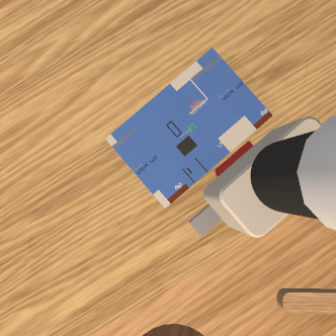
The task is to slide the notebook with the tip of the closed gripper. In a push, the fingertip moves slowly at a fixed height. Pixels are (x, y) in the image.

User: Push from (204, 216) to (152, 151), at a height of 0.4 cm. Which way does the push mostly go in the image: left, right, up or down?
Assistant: up

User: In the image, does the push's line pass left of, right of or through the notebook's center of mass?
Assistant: Left of it

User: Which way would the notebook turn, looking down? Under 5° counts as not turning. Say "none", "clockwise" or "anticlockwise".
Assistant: clockwise
